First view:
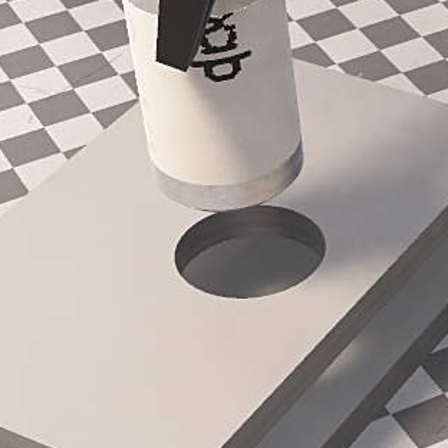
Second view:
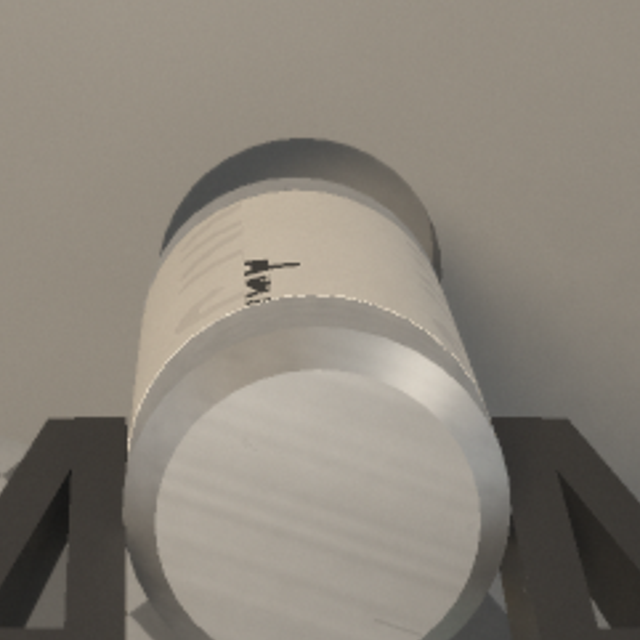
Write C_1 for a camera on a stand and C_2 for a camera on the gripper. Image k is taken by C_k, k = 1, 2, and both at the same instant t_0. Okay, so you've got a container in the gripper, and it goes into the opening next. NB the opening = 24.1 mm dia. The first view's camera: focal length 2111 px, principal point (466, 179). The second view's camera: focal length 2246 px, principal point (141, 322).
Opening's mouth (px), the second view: (299, 276)
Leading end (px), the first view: (230, 174)

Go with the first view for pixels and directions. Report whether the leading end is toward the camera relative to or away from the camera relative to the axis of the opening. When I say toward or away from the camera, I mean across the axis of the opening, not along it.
Toward

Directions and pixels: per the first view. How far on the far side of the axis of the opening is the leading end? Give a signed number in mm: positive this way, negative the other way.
-1
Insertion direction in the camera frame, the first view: [0.03, 0.81, 0.59]
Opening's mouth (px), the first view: (250, 250)
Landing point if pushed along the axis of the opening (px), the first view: (239, 255)
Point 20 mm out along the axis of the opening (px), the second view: (315, 348)
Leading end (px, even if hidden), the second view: (292, 317)
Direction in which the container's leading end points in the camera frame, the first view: [0.05, 0.79, 0.61]
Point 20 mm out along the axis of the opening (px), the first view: (238, 147)
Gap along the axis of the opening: 16 mm
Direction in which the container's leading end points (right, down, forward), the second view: [0.03, -0.27, 0.96]

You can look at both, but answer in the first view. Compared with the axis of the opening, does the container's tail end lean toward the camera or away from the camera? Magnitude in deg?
Toward, 1.0 deg
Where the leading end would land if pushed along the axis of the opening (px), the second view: (281, 262)
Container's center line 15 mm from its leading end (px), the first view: (218, 94)
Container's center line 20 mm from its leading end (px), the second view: (301, 395)
